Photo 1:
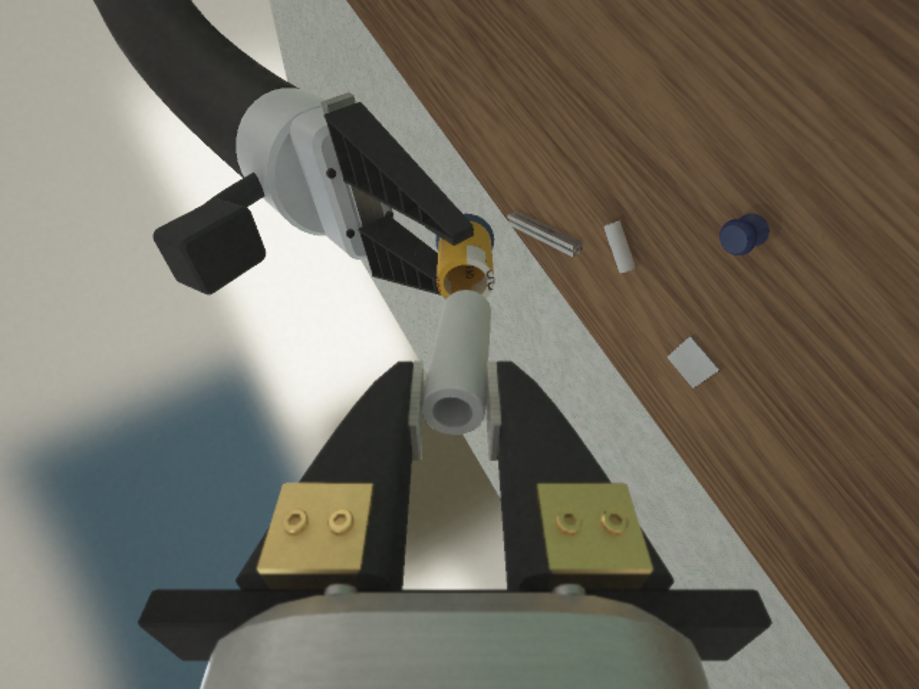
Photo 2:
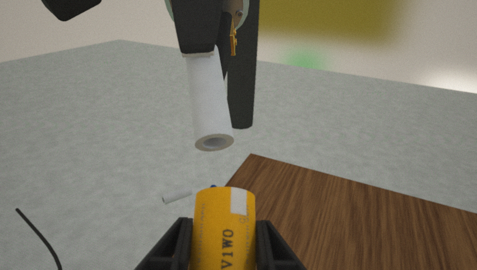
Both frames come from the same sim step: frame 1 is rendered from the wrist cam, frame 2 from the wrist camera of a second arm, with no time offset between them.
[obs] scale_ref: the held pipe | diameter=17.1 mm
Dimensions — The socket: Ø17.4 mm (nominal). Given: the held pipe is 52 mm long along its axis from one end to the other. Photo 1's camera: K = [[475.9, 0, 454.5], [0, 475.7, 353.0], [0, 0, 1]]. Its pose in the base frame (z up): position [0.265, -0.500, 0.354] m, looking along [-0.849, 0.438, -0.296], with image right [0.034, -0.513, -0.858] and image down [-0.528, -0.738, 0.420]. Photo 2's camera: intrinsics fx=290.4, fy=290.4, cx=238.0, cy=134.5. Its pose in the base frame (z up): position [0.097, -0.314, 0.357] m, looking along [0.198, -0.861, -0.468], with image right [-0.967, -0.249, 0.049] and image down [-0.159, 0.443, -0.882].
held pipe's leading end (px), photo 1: [466, 311]
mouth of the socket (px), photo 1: [465, 283]
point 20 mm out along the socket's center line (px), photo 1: [466, 316]
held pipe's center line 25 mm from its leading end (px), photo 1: [460, 352]
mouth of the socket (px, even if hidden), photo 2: [225, 197]
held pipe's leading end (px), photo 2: [214, 143]
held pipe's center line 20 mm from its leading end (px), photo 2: [209, 104]
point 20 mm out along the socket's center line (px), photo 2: [227, 151]
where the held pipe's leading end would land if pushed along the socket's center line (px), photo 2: [210, 197]
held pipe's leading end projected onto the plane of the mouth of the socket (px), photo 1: [466, 271]
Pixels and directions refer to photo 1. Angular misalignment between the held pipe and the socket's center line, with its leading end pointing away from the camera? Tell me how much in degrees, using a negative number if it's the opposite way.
10
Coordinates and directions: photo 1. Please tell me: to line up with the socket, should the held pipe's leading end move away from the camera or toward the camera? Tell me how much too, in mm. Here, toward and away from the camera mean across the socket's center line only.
away, 5.7 mm
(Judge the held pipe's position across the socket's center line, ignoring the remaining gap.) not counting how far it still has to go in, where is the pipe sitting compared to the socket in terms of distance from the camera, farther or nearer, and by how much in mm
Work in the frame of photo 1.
nearer, 5.7 mm
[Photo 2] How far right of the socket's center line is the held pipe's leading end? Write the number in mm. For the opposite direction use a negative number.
-5.7
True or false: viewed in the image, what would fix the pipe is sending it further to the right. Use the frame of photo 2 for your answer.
True
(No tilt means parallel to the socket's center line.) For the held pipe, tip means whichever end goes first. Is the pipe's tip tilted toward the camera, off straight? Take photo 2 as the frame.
No.
